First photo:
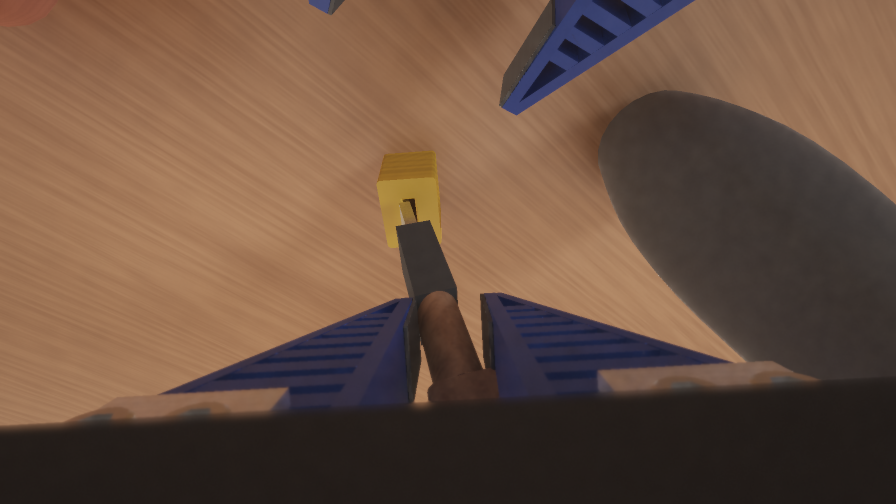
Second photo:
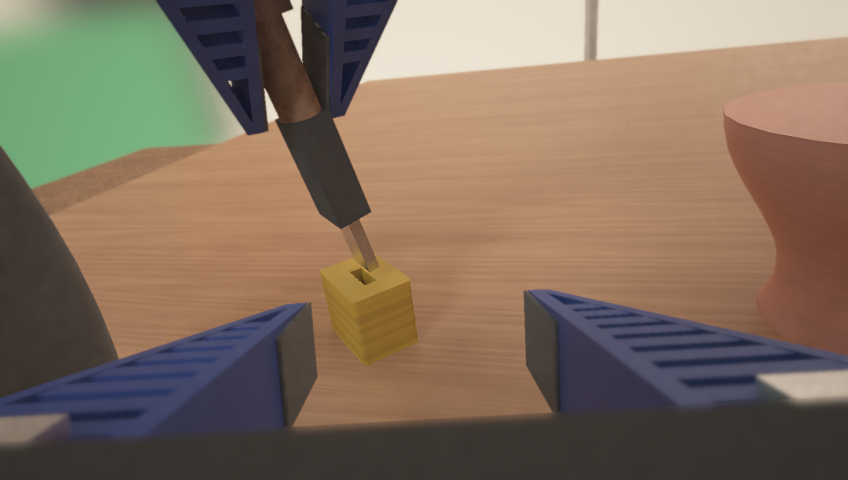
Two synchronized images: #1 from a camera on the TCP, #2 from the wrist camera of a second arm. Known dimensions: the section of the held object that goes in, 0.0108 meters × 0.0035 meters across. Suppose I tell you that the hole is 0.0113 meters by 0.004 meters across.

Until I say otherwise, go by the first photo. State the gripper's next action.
Swing the held object's rear end 13 degrees left, pivoting on its tip. Shift the held object 1.5 mm right and 1.9 mm to the far side. Then push it straight in.
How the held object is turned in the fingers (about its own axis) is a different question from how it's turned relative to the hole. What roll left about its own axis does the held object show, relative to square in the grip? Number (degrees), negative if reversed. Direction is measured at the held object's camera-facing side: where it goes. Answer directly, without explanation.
0
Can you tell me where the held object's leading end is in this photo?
(405, 215)
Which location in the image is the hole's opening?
(410, 214)
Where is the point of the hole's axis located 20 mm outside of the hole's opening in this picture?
(407, 249)
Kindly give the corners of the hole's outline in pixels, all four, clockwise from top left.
(402, 200), (414, 199), (418, 228), (406, 229)
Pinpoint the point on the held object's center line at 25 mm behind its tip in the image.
(420, 261)
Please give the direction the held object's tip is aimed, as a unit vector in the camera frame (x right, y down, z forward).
[-0.25, -0.56, 0.79]
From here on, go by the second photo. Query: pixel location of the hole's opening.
(363, 274)
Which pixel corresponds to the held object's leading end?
(367, 263)
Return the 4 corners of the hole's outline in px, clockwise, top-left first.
(349, 270), (360, 266), (377, 279), (365, 284)
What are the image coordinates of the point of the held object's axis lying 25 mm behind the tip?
(334, 191)
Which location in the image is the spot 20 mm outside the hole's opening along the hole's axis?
(351, 214)
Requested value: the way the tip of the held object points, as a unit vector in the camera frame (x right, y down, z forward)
[0.31, 0.83, 0.47]
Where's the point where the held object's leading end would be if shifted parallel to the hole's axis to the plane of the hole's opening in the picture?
(369, 276)
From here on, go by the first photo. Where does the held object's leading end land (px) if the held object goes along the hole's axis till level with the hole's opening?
(406, 209)
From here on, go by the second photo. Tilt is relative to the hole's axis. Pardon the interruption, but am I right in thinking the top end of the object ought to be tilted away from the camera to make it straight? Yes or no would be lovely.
Yes
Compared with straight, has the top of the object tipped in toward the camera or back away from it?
It has tipped 4 degrees in toward the camera.
